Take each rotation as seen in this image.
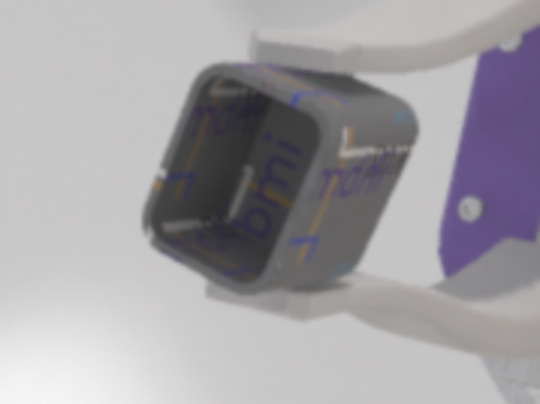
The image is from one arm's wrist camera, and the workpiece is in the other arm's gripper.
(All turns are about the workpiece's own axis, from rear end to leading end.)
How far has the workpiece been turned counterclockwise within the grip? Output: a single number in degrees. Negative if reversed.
-13.9
